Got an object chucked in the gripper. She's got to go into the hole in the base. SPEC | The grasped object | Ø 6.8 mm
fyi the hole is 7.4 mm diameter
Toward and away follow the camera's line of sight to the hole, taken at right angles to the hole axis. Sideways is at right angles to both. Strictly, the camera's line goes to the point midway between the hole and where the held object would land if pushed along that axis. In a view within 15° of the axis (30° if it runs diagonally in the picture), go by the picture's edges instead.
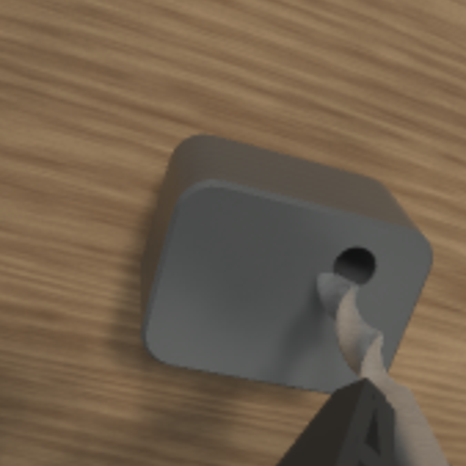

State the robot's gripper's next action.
Shift the object 4.2 mm right and 0.7 mm towards the camera. Then push it straight in.
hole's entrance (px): (354, 267)
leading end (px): (334, 282)
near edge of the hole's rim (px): (346, 250)
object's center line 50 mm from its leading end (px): (413, 457)
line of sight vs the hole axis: 28.5 degrees
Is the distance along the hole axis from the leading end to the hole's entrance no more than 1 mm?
yes
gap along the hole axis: 0.2 mm
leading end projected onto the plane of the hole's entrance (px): (334, 282)
